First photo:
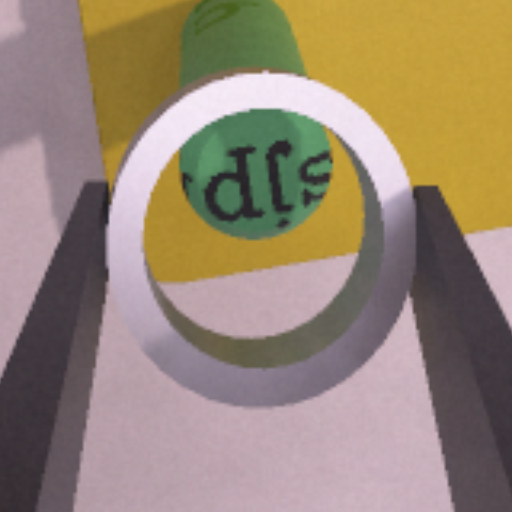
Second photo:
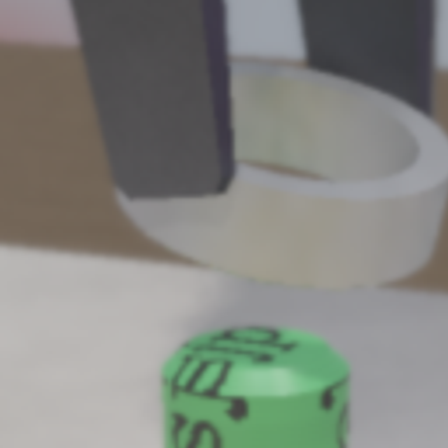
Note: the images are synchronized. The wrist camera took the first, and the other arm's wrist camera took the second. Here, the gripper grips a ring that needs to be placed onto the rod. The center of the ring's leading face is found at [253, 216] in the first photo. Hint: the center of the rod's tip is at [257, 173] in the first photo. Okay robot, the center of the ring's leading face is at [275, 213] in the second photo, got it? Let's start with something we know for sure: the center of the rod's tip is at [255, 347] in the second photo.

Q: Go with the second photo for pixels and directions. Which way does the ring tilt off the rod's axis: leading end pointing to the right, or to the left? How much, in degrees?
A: 11 degrees left

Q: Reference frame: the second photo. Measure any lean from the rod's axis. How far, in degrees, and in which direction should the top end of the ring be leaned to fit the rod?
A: 11° to the left

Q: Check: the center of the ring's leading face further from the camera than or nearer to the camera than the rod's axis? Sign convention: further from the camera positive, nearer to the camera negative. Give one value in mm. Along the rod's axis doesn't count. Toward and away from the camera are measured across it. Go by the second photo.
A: 0

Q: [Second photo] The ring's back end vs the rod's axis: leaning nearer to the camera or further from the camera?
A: Nearer
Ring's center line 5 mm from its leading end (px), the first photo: [259, 226]
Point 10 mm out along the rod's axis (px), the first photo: [264, 214]
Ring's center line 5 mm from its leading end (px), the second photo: [285, 165]
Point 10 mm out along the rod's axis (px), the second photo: [254, 245]
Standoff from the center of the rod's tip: 13 mm
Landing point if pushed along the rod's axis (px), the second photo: [275, 346]
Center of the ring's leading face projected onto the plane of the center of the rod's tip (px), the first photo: [246, 161]

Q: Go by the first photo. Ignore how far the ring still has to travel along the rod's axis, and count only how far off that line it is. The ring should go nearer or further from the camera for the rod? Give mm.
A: Further, 2 mm.

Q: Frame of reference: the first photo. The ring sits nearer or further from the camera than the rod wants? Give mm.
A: Nearer, 2 mm.
